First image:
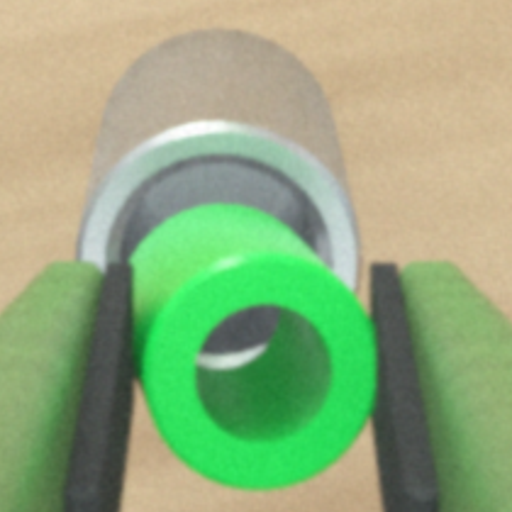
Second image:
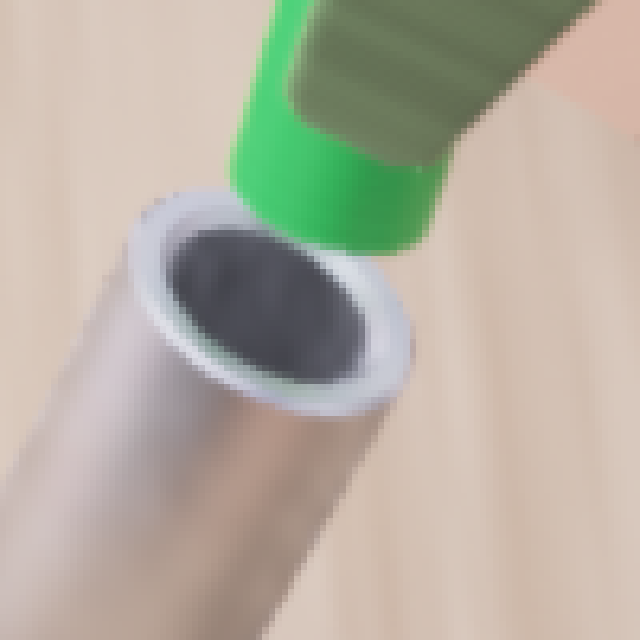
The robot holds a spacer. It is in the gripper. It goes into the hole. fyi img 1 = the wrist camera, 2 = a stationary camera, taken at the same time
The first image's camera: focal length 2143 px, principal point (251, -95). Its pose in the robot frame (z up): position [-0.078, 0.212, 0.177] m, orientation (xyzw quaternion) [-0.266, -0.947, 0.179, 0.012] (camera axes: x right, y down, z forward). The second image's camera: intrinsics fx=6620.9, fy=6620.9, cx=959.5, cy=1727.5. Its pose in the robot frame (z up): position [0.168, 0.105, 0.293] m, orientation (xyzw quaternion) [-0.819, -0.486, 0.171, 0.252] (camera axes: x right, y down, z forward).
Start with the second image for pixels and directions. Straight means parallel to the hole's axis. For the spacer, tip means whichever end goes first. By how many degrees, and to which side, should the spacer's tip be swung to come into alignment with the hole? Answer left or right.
9 degrees, left

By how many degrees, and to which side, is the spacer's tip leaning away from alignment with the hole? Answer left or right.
9 degrees, right

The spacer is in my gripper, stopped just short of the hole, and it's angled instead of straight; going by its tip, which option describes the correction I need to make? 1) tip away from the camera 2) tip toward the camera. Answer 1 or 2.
1

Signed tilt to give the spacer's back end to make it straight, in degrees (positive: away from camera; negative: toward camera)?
-5°
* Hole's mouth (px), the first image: (219, 264)
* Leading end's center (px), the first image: (221, 307)
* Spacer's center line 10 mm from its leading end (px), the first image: (247, 348)
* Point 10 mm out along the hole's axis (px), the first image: (219, 326)
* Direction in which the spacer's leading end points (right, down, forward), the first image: [-0.14, 0.00, 0.99]
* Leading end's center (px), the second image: (329, 193)
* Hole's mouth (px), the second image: (275, 295)
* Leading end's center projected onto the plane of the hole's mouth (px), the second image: (275, 294)
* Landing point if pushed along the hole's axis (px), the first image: (220, 264)
